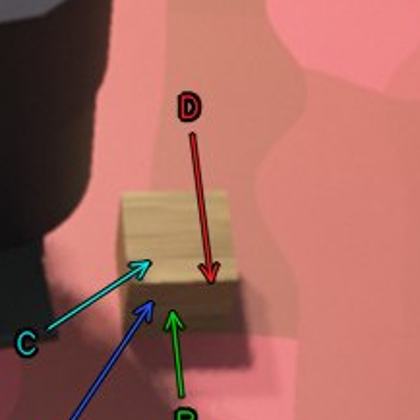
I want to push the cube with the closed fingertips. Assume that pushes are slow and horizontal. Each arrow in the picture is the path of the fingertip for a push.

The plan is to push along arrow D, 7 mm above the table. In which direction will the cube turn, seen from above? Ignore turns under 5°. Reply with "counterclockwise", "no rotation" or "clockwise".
clockwise
